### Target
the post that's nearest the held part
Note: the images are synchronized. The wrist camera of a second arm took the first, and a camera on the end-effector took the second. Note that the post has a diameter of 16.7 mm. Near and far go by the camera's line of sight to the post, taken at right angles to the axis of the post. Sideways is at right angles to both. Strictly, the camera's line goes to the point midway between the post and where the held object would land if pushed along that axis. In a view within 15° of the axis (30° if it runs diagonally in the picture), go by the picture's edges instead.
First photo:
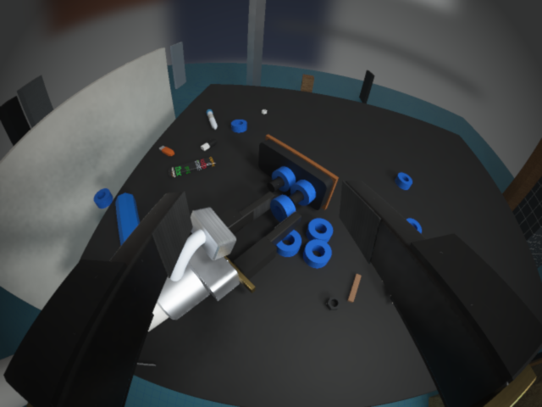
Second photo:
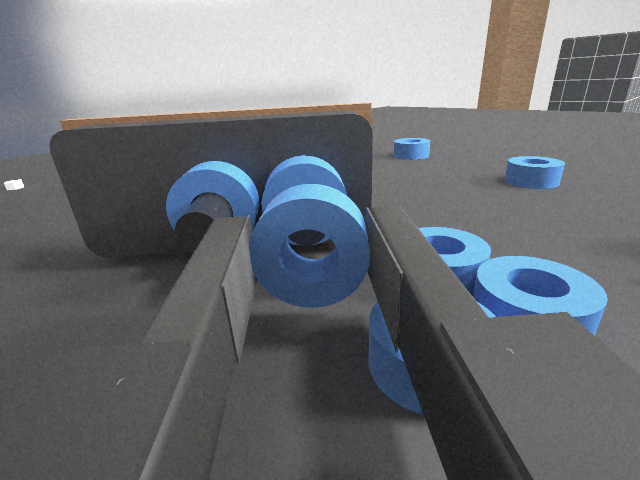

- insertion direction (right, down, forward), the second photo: [-0.05, -0.42, 0.90]
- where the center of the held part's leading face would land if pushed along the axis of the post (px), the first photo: (291, 203)
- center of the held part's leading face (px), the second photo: (312, 235)
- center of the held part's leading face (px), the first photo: (286, 206)
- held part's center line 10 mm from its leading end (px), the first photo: (281, 209)
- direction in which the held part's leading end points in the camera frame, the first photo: [0.77, -0.43, 0.47]
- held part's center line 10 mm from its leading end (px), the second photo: (310, 248)
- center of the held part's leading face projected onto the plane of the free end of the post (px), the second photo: (311, 225)
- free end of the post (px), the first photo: (290, 202)
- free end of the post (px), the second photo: (306, 225)
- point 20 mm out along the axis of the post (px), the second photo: (307, 249)
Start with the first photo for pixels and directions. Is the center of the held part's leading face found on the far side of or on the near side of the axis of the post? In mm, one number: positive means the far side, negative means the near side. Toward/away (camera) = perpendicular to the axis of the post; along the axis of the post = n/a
-1.0
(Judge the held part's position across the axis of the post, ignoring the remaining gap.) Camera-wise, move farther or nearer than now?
Farther
